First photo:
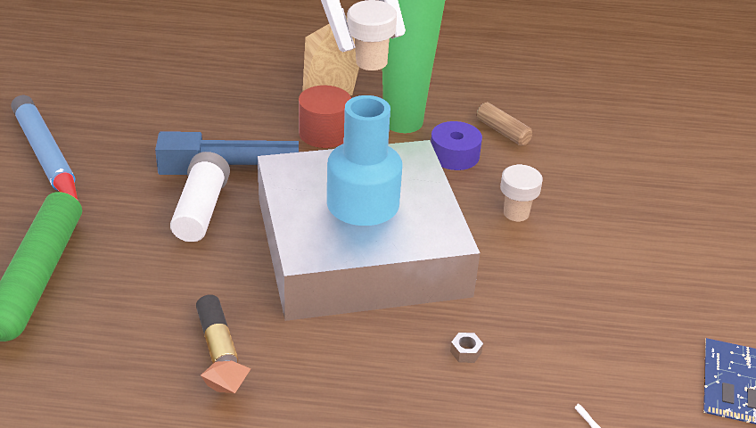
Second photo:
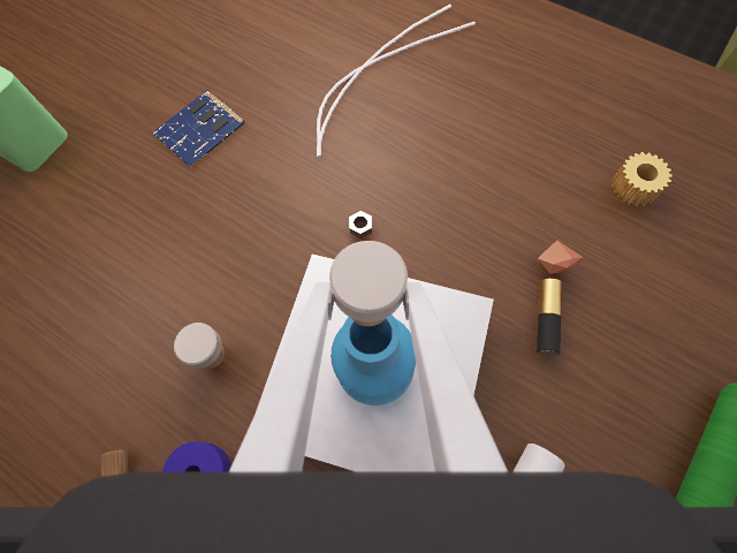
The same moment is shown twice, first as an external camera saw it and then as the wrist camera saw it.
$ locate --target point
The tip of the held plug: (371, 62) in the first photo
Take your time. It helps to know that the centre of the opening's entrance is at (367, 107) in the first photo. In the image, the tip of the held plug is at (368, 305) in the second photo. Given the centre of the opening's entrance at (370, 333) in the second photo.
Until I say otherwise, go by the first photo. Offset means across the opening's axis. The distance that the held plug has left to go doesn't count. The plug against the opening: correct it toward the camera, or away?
away
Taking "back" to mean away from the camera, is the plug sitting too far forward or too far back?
too far forward
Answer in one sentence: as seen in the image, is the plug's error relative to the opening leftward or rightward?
Its error is rightward.
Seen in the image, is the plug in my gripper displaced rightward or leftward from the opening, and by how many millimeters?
Rightward, 1.1 mm
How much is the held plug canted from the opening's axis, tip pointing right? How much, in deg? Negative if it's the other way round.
2
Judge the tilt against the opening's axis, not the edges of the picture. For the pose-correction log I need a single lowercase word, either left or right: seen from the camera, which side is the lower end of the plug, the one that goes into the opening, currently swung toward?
right
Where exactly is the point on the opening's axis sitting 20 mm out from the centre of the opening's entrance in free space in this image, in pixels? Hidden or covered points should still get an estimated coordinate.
(369, 78)
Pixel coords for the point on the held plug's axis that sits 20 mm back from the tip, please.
(371, 31)
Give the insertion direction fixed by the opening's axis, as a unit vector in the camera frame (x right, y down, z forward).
[-0.05, 0.77, 0.63]
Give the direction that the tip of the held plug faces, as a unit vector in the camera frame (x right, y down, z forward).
[-0.01, 0.76, 0.65]
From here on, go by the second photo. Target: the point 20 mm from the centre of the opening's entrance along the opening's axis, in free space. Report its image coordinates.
(369, 320)
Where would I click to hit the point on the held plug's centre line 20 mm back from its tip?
(368, 287)
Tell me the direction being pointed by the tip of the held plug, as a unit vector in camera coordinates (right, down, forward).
[0.00, 0.37, 0.93]
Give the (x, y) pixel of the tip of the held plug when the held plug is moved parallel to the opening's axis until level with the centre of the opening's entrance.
(371, 327)
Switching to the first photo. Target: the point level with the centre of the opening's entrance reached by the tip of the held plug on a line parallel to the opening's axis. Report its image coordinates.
(369, 110)
